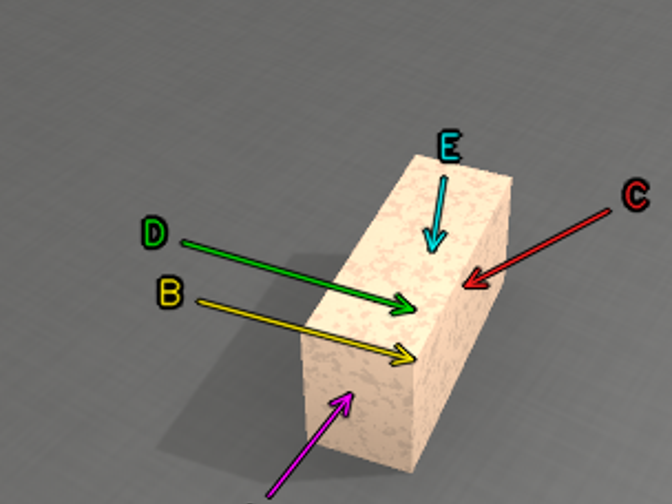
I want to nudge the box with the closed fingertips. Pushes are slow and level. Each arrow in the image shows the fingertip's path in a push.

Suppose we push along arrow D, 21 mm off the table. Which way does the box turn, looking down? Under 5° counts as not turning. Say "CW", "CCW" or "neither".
CCW
